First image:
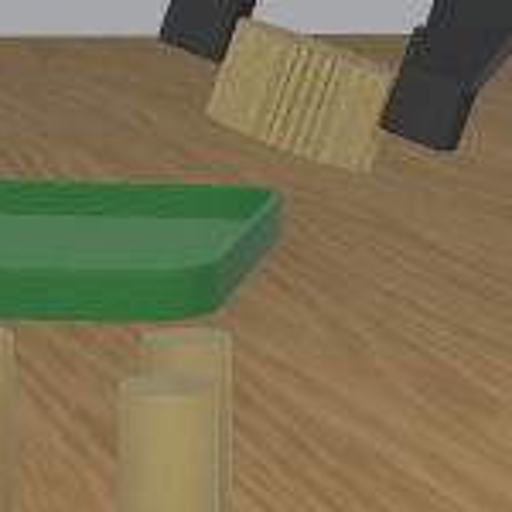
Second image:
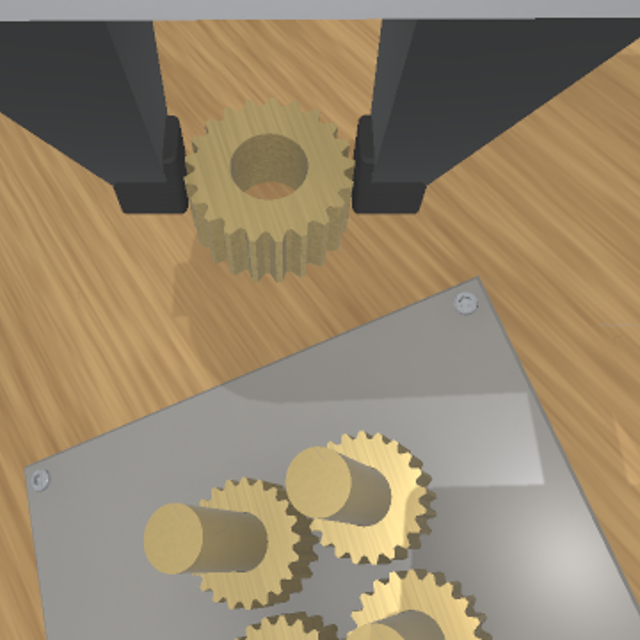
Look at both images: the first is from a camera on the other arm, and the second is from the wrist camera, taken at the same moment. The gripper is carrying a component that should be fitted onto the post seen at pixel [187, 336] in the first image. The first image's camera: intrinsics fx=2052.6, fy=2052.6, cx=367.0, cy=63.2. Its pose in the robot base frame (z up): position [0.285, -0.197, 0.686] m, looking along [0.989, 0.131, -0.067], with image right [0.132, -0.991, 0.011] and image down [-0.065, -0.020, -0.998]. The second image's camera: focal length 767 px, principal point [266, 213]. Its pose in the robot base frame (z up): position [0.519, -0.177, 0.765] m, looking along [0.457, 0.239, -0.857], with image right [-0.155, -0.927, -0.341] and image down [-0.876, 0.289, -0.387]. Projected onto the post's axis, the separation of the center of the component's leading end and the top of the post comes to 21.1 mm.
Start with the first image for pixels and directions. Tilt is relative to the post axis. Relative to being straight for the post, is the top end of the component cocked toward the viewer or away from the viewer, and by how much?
Toward the viewer, 2°
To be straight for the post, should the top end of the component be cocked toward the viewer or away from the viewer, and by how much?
Away from the viewer, 2°
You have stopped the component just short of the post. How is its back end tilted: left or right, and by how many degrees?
Right, 19°
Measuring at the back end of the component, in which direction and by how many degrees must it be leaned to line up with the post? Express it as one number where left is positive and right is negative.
+19°
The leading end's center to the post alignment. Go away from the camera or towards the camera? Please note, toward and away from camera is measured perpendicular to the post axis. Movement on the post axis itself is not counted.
towards
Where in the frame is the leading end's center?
[288, 139]
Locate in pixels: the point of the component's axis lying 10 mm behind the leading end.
[312, 75]
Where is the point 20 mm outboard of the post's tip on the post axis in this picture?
[187, 180]
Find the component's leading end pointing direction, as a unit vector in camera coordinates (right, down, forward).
[-0.34, 0.94, 0.08]
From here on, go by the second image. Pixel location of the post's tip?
[317, 481]
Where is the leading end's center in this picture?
[270, 212]
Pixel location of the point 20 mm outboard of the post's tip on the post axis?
[278, 469]
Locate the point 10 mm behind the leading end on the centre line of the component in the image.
[269, 180]
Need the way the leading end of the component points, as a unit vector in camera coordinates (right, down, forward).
[0.02, 0.49, 0.87]
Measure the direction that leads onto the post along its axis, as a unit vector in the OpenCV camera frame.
[0.34, 0.39, 0.86]
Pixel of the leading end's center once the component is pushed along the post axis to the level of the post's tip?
[307, 255]
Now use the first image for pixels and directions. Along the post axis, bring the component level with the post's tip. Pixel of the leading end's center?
[287, 283]
